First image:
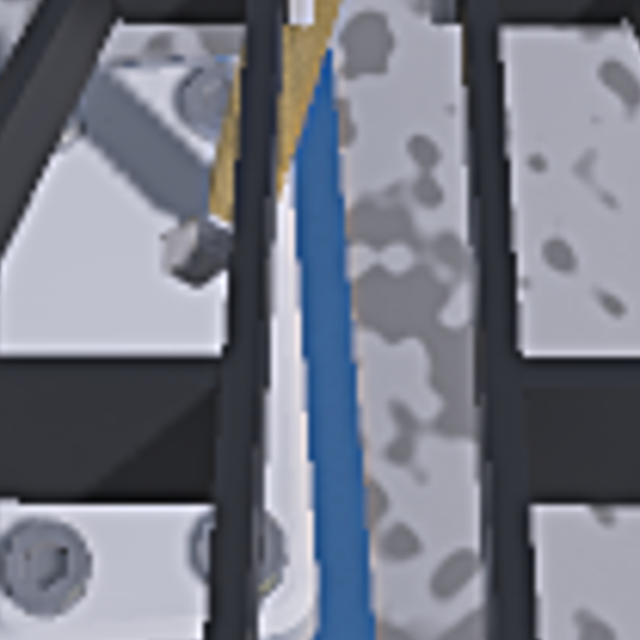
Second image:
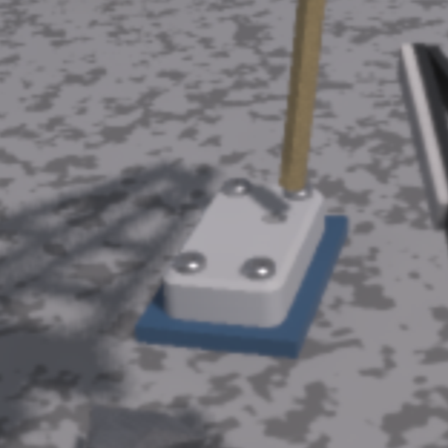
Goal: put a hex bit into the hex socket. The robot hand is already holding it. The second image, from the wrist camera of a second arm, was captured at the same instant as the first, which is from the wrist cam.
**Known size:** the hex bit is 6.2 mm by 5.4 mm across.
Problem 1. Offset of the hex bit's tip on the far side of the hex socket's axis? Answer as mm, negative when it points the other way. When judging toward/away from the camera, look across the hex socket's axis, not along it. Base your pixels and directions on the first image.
0.7
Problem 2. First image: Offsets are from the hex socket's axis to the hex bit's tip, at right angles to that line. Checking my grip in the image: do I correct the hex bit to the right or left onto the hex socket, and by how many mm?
Left, 4.1 mm
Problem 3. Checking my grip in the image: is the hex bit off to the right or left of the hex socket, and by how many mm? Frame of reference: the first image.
Right, 4.1 mm
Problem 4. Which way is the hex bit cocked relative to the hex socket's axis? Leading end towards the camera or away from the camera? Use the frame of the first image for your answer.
Away
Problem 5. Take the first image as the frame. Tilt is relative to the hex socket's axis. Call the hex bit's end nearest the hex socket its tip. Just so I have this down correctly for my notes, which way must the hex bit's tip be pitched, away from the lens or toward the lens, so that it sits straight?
Toward
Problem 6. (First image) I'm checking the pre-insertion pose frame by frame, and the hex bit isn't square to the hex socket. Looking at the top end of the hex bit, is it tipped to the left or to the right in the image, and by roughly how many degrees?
To the right, about 8°
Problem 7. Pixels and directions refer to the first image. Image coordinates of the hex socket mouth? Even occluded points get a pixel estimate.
(196, 251)
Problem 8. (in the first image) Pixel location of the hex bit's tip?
(241, 197)
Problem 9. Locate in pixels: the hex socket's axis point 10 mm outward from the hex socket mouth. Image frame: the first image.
(189, 201)
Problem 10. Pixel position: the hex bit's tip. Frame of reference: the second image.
(291, 185)
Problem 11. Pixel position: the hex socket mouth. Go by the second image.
(274, 218)
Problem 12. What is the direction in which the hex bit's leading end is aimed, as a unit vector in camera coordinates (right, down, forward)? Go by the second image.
[-0.05, 0.92, 0.38]
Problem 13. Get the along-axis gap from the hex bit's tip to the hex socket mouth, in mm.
7.9 mm
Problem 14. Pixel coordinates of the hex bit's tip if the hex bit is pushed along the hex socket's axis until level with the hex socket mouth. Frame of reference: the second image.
(293, 217)
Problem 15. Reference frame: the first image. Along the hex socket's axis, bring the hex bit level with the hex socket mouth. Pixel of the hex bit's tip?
(245, 236)
